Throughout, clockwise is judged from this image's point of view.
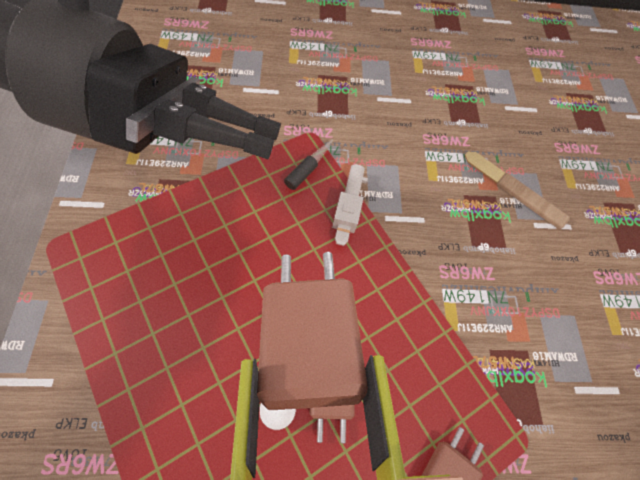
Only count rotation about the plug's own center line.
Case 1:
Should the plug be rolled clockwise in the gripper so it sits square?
yes
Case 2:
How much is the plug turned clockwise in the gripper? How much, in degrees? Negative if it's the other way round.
-5
